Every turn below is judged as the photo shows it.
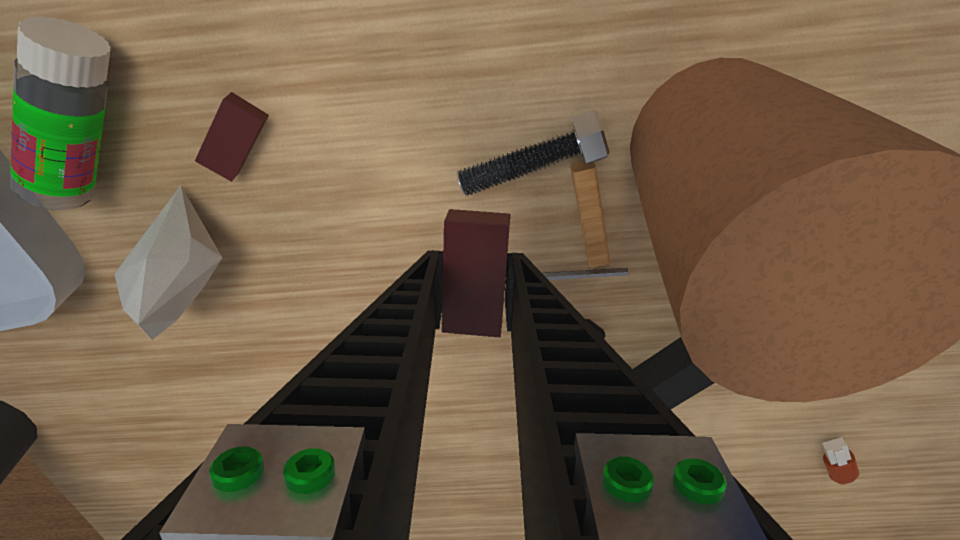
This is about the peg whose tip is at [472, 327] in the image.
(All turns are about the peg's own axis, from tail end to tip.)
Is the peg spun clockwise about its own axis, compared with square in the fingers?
yes
